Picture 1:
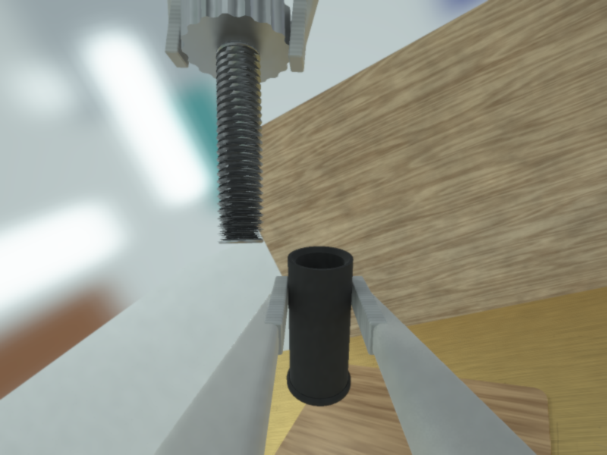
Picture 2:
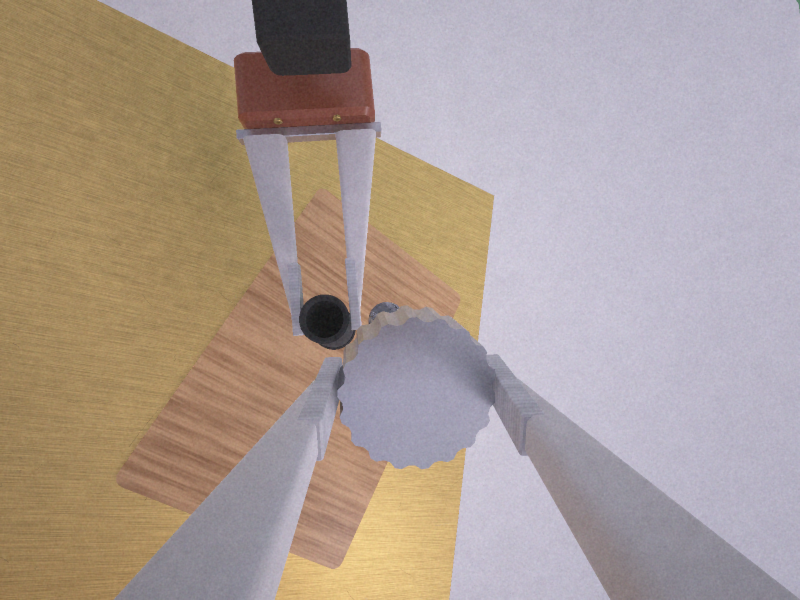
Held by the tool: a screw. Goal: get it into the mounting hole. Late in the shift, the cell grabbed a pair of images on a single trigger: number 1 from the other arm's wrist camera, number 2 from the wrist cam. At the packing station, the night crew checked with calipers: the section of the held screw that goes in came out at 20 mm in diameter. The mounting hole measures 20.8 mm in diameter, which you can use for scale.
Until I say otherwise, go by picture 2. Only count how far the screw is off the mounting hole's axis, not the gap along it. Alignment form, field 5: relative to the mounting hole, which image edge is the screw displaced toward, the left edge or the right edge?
Right edge

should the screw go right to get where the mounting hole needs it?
no

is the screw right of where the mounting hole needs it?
yes

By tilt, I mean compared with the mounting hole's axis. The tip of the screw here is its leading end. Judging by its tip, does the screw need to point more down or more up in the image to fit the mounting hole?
down

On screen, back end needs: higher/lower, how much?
Higher, 19°

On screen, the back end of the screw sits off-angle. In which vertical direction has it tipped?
Down

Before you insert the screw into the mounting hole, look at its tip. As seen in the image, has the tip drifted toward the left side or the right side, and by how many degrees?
The left side, 3 degrees
